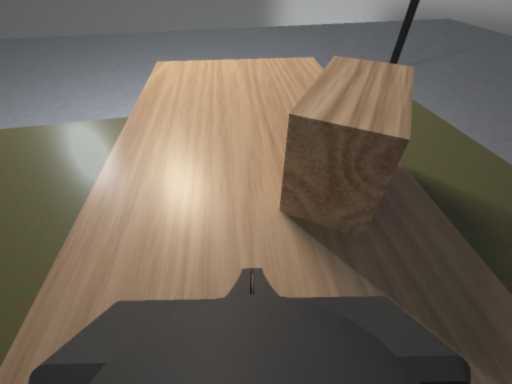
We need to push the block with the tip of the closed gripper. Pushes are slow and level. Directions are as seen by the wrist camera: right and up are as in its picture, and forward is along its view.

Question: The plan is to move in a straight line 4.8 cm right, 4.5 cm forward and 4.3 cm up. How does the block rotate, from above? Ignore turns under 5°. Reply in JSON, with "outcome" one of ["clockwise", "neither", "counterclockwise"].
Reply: {"outcome": "neither"}

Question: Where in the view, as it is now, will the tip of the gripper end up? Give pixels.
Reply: (312, 200)

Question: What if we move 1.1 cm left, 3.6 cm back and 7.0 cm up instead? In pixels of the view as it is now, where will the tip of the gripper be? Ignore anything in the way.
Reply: (228, 150)

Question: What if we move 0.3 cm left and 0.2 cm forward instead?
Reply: (247, 270)

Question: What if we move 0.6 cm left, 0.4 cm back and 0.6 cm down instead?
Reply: (241, 284)

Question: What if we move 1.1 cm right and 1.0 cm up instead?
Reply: (270, 256)
